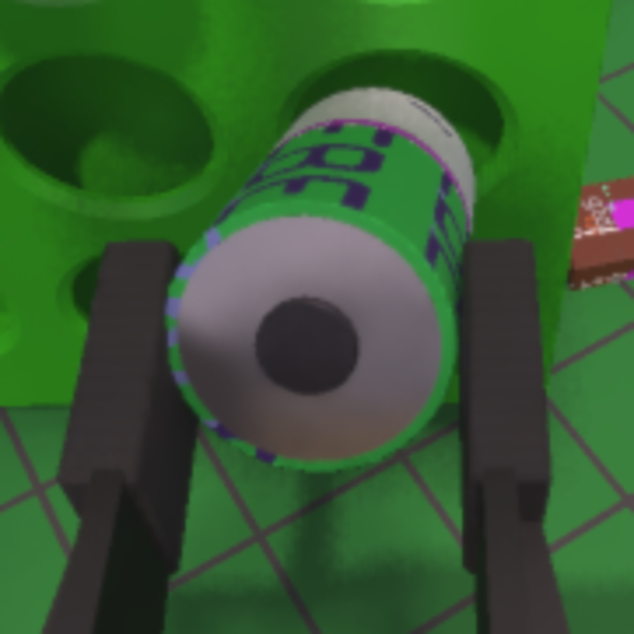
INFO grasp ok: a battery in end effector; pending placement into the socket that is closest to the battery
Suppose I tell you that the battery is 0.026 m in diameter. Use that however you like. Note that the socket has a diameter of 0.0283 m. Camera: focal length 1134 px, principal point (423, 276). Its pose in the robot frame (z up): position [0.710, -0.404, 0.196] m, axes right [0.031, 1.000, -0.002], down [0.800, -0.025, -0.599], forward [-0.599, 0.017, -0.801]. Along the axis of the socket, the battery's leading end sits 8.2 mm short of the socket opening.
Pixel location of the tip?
(374, 188)

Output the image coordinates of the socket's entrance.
(398, 140)

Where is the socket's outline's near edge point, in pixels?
(400, 60)

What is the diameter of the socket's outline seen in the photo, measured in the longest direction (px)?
213

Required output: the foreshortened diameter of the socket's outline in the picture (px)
148

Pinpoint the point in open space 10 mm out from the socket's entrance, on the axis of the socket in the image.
(397, 197)

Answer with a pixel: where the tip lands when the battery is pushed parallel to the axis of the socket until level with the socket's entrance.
(375, 141)

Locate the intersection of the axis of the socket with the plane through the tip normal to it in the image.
(397, 187)

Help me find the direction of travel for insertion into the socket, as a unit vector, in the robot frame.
[-1.00, 0.03, 0.00]

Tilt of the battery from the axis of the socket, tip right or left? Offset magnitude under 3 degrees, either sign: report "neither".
Right

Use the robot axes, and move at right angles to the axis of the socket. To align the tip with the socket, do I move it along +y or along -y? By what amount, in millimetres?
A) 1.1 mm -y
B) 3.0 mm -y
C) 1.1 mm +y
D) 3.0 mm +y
D

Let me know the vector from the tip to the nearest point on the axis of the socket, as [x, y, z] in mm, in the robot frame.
[0.1, 3.0, 0.1]

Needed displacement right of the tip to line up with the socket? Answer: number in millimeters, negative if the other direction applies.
3.0

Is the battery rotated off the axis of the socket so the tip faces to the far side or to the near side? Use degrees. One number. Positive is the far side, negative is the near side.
33

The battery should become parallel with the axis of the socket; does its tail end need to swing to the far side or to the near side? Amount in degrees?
33 degrees to the far side
